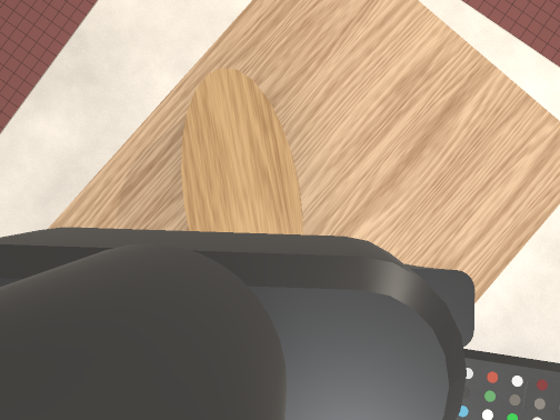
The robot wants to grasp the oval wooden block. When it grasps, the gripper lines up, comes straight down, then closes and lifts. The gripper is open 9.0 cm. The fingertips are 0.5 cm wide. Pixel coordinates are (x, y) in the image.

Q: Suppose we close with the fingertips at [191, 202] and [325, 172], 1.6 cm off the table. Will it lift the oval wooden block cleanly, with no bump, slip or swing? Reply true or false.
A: true
